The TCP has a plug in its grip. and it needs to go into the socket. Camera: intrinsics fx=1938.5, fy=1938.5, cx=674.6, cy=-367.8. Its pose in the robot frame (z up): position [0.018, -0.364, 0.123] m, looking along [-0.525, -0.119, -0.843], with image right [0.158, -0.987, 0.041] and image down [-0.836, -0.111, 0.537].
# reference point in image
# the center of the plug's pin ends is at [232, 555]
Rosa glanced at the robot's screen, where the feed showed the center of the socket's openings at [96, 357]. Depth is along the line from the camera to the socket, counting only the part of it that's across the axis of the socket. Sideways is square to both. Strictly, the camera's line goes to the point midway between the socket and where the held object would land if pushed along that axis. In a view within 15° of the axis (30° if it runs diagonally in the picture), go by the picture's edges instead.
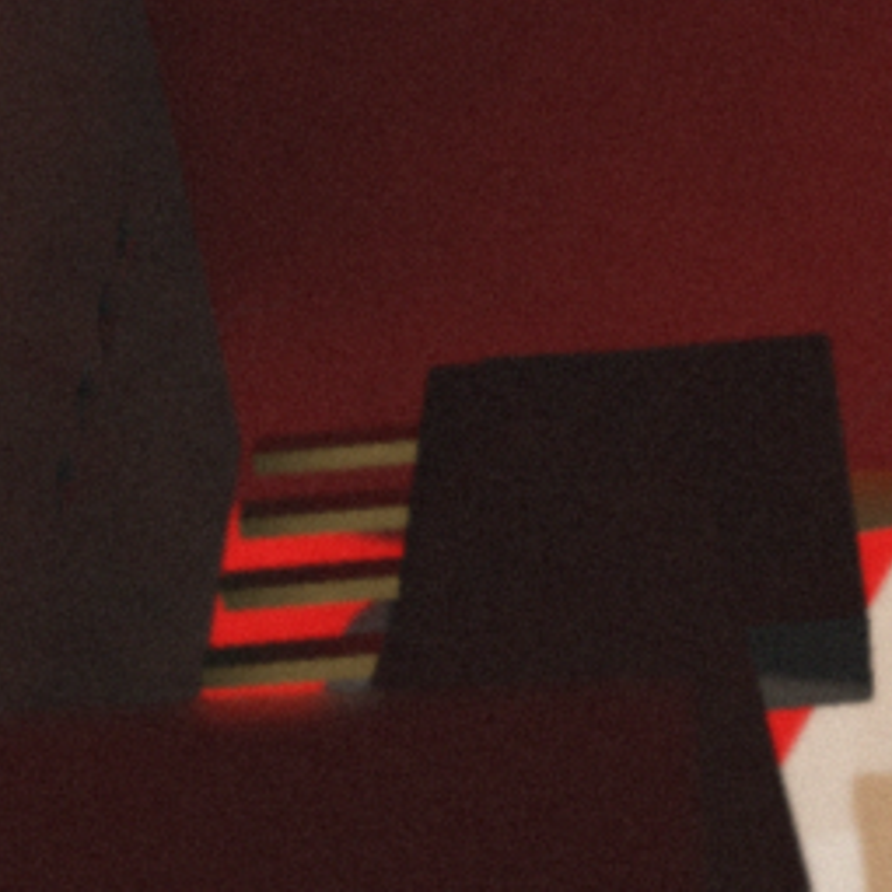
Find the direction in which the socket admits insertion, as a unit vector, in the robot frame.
[-0.18, 0.98, 0.00]

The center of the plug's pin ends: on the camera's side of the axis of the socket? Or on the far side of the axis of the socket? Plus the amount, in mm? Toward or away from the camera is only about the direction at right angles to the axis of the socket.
Far side, 13.9 mm

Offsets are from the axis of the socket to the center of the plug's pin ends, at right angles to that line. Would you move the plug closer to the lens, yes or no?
Yes

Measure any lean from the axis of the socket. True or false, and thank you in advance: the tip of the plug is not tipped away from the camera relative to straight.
False

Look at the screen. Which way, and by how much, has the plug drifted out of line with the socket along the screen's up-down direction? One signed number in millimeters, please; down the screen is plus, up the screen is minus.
+10.4 mm

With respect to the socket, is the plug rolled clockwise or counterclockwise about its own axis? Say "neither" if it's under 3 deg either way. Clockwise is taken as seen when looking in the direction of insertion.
Clockwise

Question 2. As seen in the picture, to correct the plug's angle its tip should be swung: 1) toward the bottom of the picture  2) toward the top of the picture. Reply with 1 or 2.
2

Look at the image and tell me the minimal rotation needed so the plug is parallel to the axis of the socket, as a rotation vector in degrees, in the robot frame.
[0, 0, -4]

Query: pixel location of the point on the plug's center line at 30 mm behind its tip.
[750, 510]

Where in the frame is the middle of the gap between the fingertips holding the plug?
[585, 483]

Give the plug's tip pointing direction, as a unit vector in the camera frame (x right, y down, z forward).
[-1.00, 0.09, 0.01]

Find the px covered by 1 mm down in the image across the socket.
20.2

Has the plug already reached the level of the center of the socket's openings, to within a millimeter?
No

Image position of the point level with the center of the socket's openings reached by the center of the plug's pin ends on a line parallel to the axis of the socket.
[148, 559]

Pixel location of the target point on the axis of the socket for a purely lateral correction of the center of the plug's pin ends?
[187, 353]
